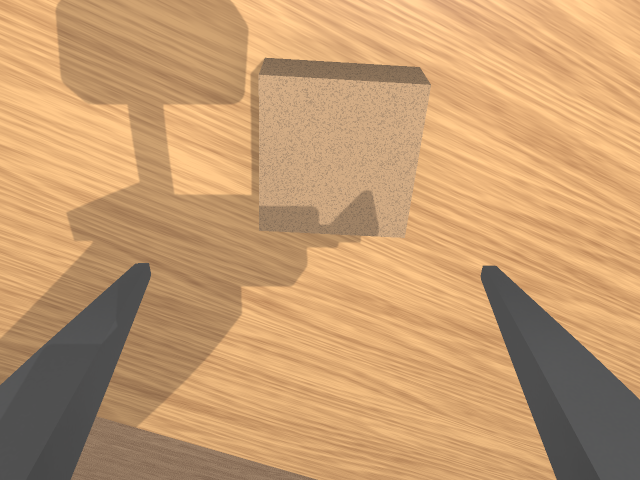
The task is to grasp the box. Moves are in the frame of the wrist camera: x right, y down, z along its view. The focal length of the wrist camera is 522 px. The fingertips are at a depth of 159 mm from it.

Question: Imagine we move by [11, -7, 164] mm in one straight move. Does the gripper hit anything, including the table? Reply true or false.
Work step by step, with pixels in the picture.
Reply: Path of the gripper's tip: [316, 269] to [335, 243]
Height above the table: 159 mm to 17 mm
Nothing is in the way.
Answer: false

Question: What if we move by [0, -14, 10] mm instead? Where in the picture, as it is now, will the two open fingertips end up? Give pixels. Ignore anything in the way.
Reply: [160, 224] and [472, 226]

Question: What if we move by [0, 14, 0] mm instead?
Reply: [150, 313] and [481, 315]

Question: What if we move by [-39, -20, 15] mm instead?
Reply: [48, 206] and [351, 208]

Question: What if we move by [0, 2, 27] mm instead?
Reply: [175, 271] and [457, 272]
